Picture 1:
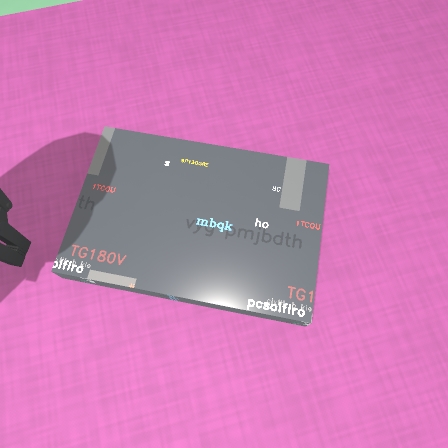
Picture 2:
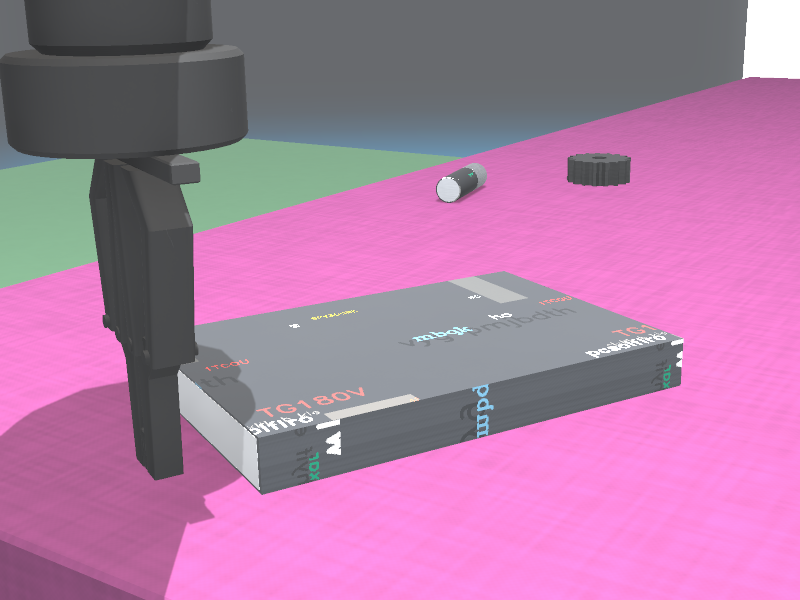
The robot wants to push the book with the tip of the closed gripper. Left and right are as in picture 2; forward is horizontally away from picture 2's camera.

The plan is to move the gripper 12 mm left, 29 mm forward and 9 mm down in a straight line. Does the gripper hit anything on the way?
No.
